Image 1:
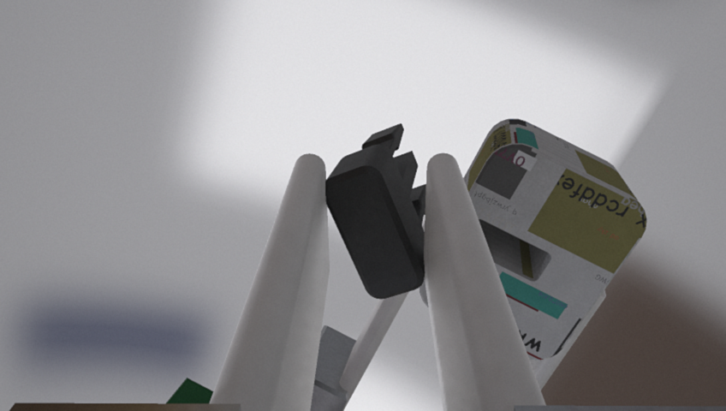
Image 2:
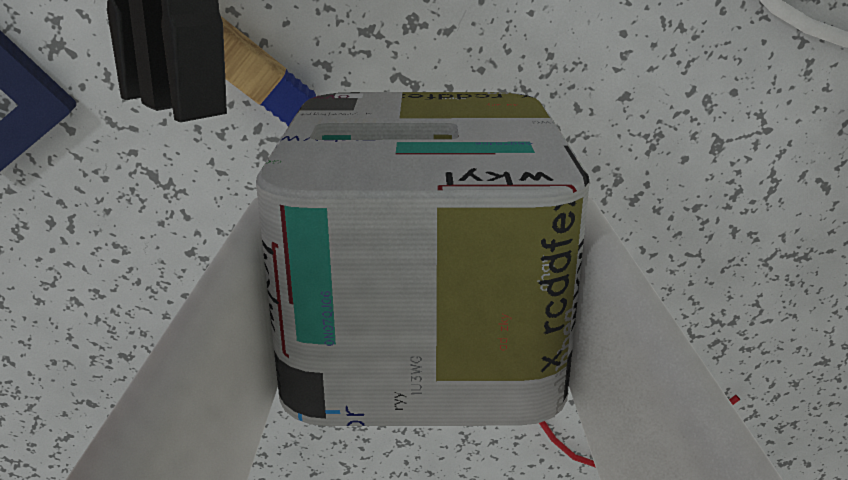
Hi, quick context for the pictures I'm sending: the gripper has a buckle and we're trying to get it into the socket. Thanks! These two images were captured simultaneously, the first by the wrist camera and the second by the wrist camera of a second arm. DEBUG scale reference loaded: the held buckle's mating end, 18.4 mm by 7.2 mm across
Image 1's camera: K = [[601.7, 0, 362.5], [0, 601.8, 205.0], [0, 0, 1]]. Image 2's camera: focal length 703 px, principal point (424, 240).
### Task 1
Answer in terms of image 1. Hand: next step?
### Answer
Tilt the buckle's back end 2.5° left, pivoting on its tip. Twist it 42.8° counterclockwise, as seen from its back end. Shift the buckle 27 mm right and 16 mm away from the camera. Then slide it straight in.
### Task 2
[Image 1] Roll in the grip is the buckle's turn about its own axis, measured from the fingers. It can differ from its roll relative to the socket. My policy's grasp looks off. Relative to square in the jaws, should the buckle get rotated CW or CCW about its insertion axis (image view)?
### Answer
CW
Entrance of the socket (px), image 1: (506, 250)
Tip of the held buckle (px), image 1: (400, 162)
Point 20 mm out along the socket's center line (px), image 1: (508, 290)
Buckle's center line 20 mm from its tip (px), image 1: (389, 192)
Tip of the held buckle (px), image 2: (172, 105)
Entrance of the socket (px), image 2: (385, 131)
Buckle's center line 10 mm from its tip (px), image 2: (164, 32)
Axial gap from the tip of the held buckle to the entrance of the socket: 2 mm
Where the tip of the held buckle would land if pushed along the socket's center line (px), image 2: (174, 116)
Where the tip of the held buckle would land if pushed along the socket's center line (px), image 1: (401, 161)
